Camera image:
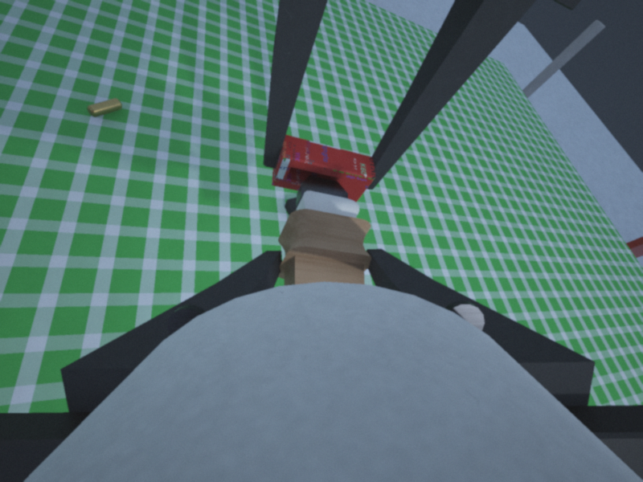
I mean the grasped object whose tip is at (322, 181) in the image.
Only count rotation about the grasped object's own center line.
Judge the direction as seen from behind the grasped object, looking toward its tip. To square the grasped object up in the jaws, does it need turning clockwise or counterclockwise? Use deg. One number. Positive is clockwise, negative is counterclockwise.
-20.2

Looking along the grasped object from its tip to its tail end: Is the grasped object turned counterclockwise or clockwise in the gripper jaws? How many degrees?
20.2° counterclockwise

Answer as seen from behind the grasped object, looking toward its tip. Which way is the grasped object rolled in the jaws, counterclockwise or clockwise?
Clockwise
